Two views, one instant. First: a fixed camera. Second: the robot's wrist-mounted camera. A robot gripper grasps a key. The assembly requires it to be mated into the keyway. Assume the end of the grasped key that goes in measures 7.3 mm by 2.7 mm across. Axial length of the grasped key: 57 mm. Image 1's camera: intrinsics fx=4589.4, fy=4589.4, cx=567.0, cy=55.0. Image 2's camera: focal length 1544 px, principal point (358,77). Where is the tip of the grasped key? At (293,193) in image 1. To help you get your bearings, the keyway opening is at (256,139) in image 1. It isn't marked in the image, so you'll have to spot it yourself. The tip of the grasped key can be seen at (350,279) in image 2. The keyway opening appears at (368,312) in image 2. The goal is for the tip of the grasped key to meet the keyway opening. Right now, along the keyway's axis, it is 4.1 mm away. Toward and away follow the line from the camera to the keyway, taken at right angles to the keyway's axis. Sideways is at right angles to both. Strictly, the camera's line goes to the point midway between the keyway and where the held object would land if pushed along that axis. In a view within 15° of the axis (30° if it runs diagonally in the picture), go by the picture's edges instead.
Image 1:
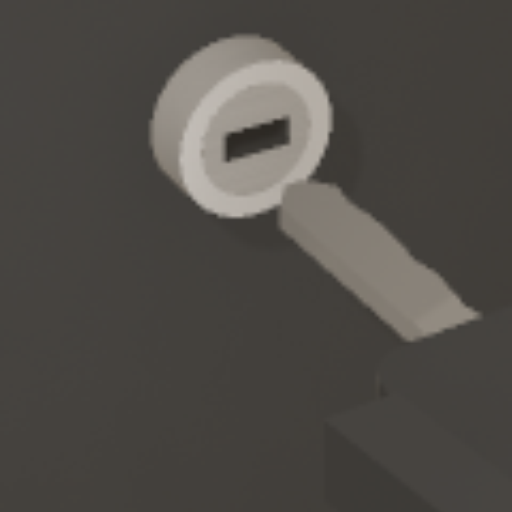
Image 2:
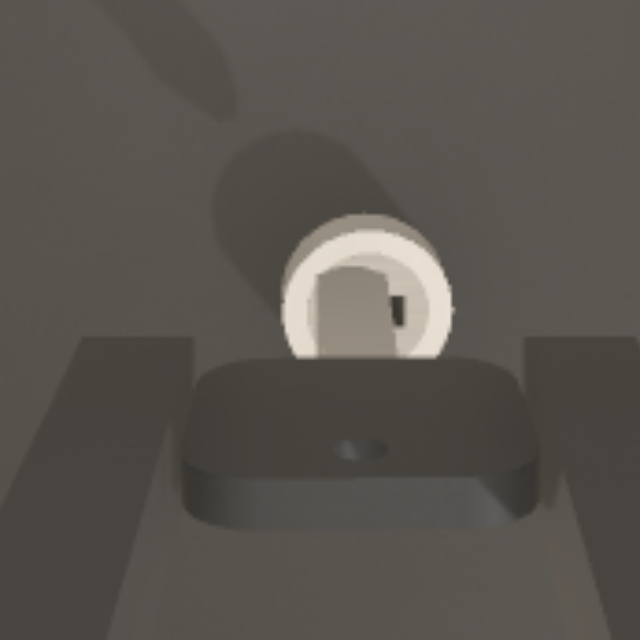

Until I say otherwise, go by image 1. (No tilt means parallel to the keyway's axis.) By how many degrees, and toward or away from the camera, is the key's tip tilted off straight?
4.6 degrees, toward the camera.

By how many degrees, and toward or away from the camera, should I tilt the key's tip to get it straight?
4.6 degrees, away from the camera.

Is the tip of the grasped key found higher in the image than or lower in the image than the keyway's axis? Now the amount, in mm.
Lower, 1.7 mm

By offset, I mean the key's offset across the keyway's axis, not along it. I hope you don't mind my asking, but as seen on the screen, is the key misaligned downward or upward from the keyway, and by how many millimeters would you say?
Downward, 1.7 mm
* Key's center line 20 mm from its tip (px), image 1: (397,284)

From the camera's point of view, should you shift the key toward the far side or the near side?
The near side

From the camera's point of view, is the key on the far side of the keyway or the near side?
The far side
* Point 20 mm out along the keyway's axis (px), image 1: (351,222)
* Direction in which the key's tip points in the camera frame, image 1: [-0.58, -0.45, 0.68]
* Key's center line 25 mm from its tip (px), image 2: (354,354)
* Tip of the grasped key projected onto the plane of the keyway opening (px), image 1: (274,176)
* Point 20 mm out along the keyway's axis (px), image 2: (384,385)
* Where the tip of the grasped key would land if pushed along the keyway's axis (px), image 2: (348,266)

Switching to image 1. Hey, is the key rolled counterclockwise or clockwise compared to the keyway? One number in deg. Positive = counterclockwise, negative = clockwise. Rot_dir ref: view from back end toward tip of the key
0.0

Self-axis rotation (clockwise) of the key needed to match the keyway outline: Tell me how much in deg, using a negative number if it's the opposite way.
0.0
